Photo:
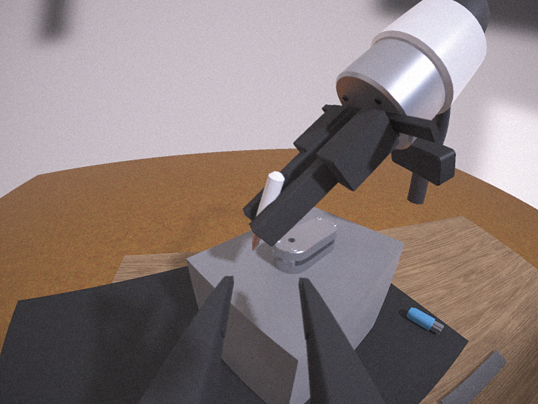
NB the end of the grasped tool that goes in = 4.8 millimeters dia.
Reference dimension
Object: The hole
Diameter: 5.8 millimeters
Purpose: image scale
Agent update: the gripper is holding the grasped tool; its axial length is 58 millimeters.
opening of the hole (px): (291, 240)
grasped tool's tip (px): (252, 250)
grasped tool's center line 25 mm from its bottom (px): (262, 221)
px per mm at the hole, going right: 1.4
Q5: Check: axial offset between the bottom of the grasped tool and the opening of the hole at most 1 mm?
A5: yes
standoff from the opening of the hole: 0.3 mm
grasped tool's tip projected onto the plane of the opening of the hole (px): (252, 250)
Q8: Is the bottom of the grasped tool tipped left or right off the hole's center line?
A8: left
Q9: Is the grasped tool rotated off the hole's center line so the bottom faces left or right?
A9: left
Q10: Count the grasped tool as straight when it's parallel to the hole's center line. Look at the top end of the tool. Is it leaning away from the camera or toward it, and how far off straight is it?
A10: Toward the camera, 7 degrees
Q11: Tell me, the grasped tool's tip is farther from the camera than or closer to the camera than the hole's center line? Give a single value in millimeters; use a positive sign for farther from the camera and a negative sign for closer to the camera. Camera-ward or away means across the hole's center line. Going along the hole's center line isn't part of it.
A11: -13.8
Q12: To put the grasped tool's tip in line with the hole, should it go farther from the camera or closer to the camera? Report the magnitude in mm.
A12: 13.8 mm farther
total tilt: 17°
